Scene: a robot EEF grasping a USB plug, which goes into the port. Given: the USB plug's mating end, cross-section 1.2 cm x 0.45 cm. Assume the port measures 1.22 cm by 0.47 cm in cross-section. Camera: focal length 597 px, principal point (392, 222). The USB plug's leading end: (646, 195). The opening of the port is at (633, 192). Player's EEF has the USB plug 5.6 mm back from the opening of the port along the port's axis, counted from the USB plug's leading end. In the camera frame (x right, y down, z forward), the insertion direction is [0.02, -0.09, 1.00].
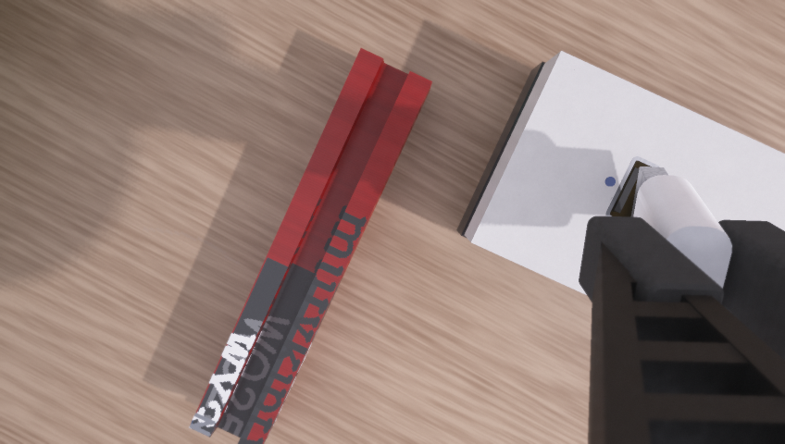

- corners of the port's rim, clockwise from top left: (636, 159), (657, 169), (630, 224), (609, 214)
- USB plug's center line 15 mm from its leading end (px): (662, 228)
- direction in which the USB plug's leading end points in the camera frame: [0.20, -0.41, 0.89]
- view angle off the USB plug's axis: 24°
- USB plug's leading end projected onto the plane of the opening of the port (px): (635, 194)
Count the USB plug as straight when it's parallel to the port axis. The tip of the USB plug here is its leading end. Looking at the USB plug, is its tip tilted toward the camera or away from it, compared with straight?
away
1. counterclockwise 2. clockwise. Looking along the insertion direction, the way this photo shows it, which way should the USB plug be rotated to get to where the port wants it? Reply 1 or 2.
2
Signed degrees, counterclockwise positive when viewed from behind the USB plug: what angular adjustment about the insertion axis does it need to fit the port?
-23
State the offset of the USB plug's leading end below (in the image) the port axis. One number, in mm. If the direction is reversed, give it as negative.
0.5
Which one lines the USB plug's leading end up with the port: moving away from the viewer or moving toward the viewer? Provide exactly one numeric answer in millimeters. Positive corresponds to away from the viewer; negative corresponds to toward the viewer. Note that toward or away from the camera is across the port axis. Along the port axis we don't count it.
-0.6
